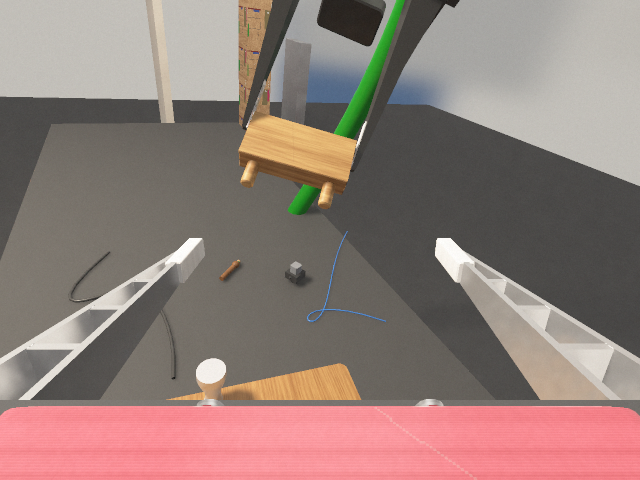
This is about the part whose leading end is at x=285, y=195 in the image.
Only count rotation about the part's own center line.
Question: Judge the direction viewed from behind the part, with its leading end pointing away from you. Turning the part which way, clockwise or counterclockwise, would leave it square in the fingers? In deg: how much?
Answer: 5.8 degrees counterclockwise
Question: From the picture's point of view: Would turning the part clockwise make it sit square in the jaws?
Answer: Yes
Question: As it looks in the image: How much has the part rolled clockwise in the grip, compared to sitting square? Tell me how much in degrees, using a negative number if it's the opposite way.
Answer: -5.8
